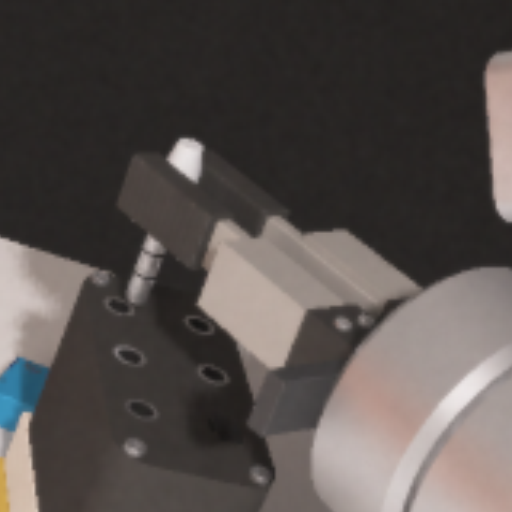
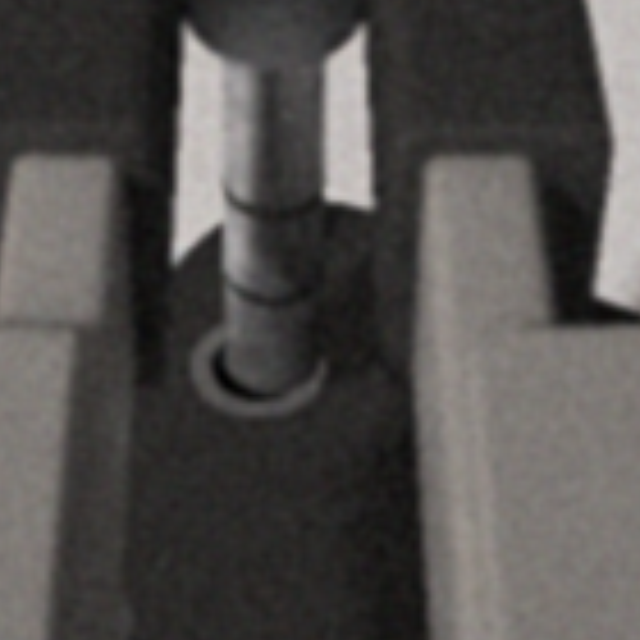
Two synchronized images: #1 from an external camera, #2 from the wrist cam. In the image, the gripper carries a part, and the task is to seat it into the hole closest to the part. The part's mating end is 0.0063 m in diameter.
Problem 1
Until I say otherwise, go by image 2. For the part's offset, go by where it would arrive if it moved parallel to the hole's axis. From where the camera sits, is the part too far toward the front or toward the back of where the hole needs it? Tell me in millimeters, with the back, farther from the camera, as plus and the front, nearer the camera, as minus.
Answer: -3.9 mm
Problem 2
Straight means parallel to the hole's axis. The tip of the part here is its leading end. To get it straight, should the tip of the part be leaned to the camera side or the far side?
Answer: Lean it 3° to the far side.
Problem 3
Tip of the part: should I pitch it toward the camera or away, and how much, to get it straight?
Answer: Away, 3°
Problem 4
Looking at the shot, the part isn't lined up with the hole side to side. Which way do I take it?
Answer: Left
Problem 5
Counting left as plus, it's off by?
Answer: -1.1 mm
